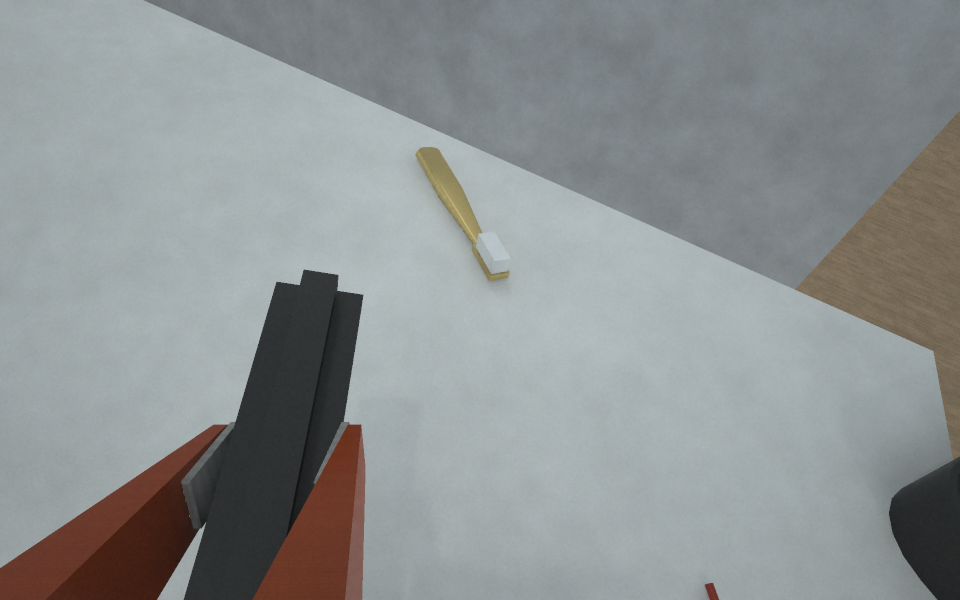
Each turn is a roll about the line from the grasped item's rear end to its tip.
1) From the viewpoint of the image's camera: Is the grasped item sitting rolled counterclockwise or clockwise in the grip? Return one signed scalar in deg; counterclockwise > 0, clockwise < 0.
-16
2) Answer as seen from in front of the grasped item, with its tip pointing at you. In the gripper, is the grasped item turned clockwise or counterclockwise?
Counterclockwise
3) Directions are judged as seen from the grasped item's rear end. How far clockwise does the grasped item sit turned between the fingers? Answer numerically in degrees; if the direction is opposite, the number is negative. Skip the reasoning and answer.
16
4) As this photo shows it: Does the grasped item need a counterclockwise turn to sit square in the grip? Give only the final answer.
Yes
